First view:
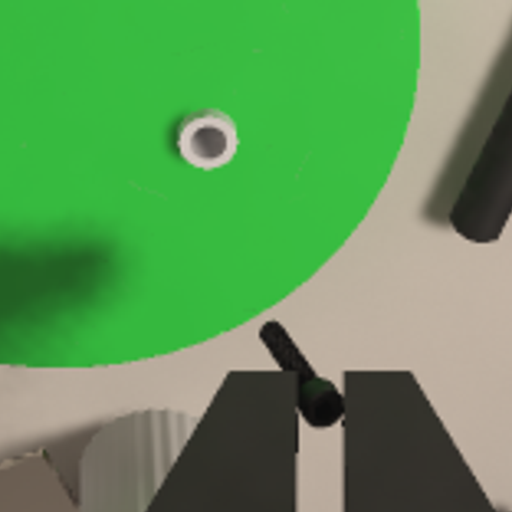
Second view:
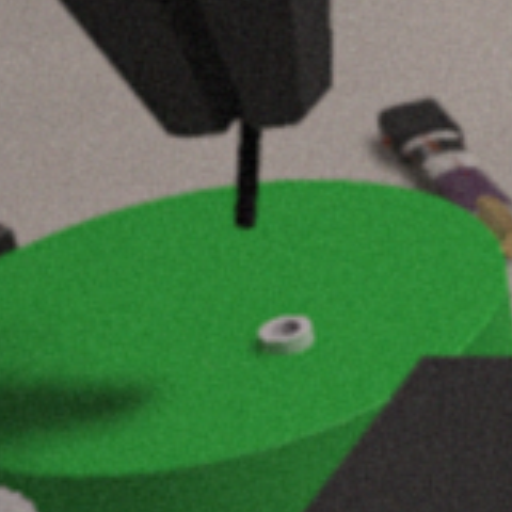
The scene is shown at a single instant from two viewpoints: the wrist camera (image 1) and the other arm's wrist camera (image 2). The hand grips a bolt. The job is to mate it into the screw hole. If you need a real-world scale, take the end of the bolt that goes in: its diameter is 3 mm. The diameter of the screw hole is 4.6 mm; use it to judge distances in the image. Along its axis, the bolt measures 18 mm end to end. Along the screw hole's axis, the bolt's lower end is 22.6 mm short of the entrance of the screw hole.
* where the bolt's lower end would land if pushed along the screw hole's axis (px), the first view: [252, 228]
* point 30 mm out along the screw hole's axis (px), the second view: [241, 131]
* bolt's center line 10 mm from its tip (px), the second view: [249, 153]
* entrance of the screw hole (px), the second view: [285, 328]
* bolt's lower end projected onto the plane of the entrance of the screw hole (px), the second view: [279, 377]
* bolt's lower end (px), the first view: [270, 331]
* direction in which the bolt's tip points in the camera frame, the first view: [-0.34, -0.45, 0.82]
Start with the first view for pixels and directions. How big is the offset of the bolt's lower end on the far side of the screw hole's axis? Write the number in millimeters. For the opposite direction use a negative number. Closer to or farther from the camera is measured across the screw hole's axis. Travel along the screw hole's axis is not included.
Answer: 13.2
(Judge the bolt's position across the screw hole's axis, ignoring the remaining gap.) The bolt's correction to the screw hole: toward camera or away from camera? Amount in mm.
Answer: Toward camera, 13.2 mm.
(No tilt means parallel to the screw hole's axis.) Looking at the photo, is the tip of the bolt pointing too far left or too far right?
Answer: It's pointing too far left.
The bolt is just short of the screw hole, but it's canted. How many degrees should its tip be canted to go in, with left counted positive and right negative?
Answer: -13°
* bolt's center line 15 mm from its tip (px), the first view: [316, 397]
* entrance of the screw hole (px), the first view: [208, 143]
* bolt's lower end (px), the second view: [244, 225]
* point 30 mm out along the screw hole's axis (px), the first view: [227, 277]
